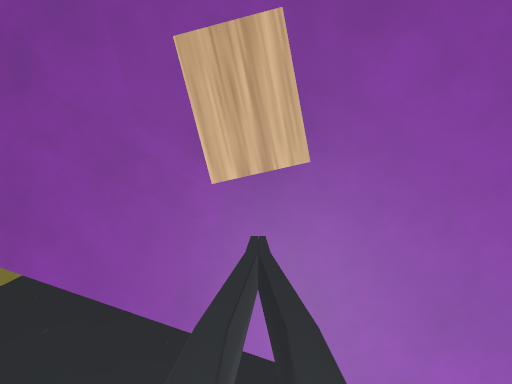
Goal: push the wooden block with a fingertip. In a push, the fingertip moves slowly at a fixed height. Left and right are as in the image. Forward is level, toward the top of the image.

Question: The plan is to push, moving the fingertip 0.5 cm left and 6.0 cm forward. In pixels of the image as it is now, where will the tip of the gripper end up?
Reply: [250, 159]

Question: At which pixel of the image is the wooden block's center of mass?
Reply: [247, 111]

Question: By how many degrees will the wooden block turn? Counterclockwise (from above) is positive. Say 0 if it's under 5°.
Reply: 0
